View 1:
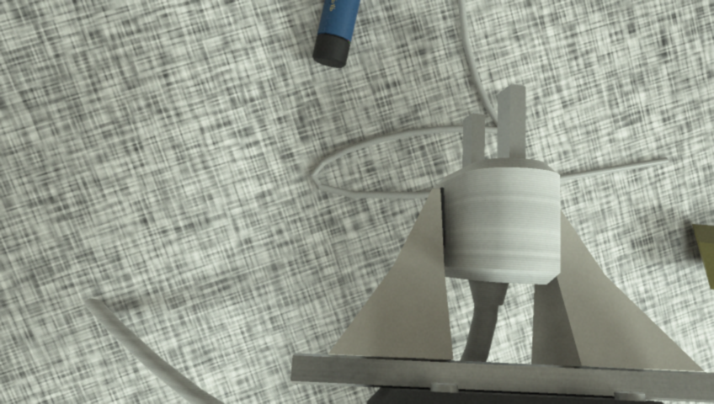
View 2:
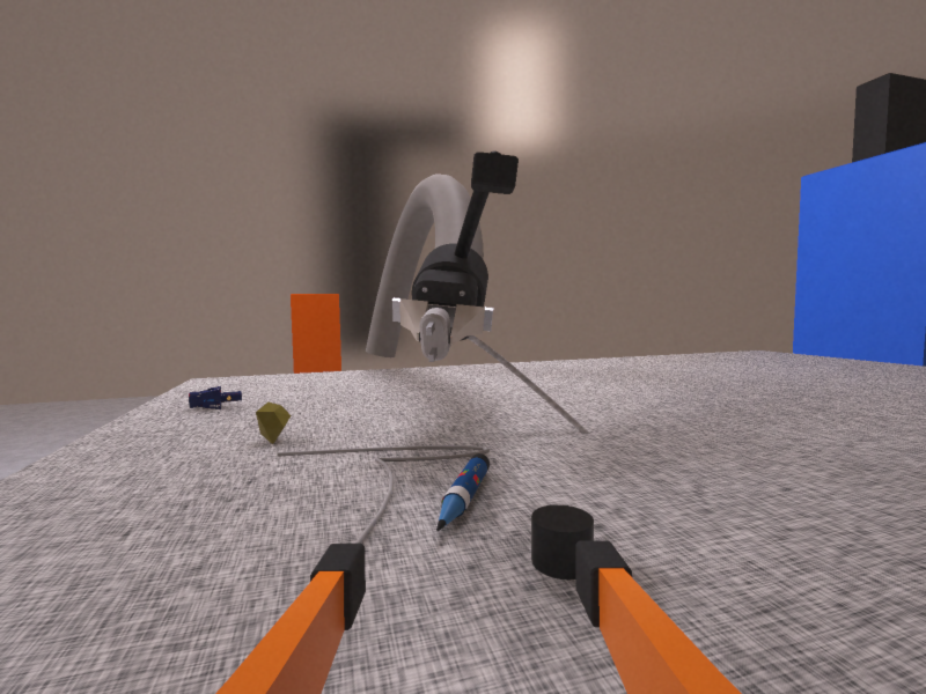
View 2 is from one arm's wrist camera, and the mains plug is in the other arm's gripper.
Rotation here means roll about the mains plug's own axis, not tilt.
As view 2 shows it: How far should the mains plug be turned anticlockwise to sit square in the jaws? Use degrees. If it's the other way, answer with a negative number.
-9
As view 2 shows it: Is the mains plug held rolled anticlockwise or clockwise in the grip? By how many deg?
Anticlockwise, 9°
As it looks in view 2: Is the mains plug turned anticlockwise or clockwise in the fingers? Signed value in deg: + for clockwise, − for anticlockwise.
-9
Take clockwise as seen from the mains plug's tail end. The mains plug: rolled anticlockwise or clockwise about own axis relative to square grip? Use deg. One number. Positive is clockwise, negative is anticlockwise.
+9
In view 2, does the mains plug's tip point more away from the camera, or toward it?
Toward
